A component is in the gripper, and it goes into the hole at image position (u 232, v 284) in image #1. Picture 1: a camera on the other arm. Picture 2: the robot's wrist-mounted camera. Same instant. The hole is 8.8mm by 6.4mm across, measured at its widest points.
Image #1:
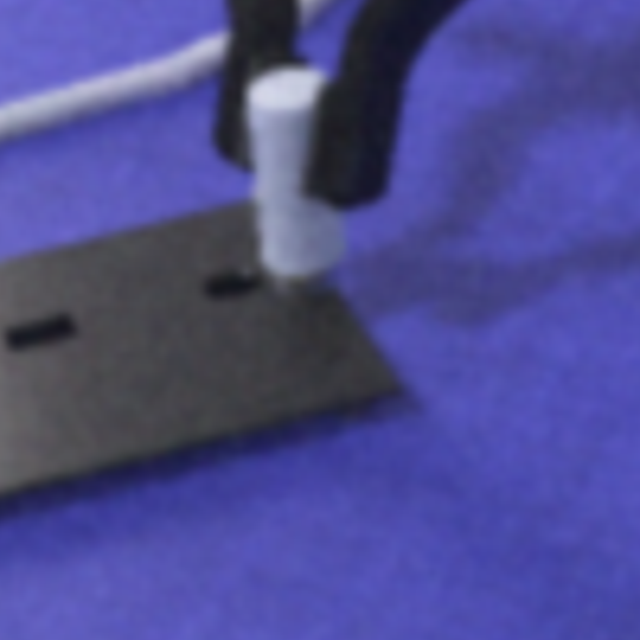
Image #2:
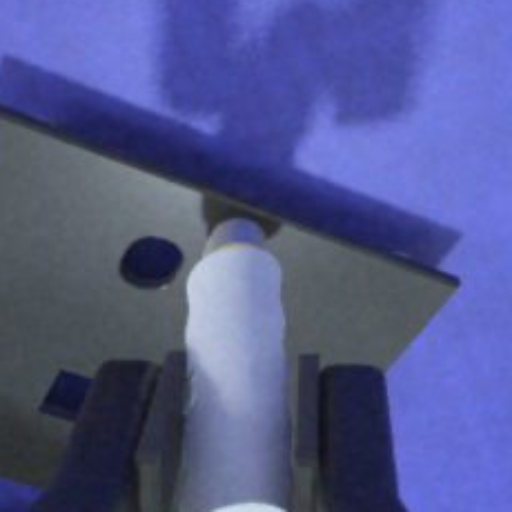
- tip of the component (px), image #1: (306, 283)
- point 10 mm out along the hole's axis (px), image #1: (223, 221)
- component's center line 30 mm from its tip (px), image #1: (291, 99)
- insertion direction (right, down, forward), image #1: [0.12, 0.85, 0.51]
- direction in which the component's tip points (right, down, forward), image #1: [0.08, 0.79, 0.60]
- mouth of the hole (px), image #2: (150, 264)
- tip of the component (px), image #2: (233, 242)
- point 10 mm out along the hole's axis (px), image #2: (134, 336)
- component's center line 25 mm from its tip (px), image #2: (237, 460)
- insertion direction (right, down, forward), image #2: [0.01, -0.54, 0.84]
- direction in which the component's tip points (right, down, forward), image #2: [-0.10, -0.58, 0.81]
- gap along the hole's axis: 1.2 mm
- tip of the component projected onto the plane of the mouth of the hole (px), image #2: (234, 234)
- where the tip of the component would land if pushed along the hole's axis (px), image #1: (307, 291)

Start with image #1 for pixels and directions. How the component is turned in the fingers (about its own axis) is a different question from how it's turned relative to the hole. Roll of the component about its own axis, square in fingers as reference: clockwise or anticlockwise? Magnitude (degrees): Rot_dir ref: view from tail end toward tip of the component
clockwise, 23°

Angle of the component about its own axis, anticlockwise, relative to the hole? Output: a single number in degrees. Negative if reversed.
2

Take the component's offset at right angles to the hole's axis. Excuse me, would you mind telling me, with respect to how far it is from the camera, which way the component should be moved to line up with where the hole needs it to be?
Farther from the camera

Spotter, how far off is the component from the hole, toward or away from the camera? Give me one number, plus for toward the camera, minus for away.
+4.5 mm

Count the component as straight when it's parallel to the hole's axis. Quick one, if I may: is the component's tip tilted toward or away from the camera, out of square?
Away

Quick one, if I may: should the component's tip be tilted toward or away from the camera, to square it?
Toward

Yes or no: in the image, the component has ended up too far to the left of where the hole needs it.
No

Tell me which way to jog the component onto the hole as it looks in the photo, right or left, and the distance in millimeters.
Left, 10.0 millimeters
